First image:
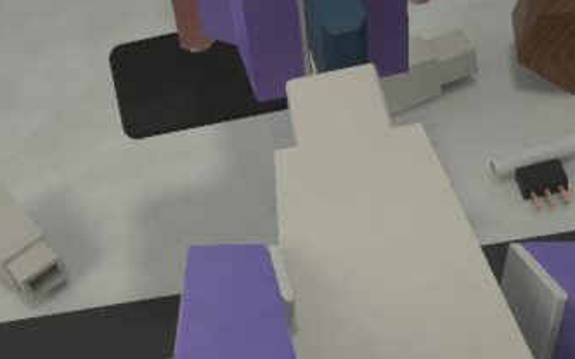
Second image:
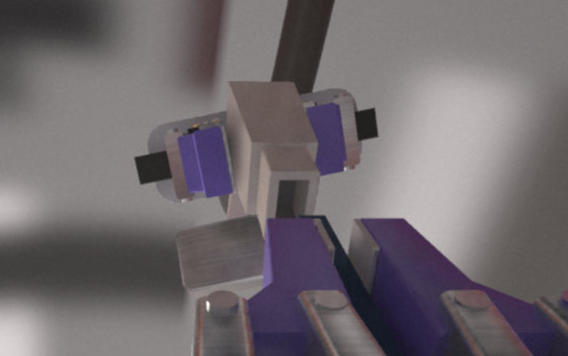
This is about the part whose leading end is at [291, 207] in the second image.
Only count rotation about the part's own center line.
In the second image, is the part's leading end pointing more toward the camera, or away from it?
Toward
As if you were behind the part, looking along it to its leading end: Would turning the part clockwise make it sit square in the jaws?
Yes
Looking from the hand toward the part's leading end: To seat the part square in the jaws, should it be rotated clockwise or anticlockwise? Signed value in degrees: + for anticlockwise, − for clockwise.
-13
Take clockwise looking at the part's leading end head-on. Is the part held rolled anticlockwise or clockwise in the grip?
Clockwise
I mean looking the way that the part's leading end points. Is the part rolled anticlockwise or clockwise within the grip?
Anticlockwise
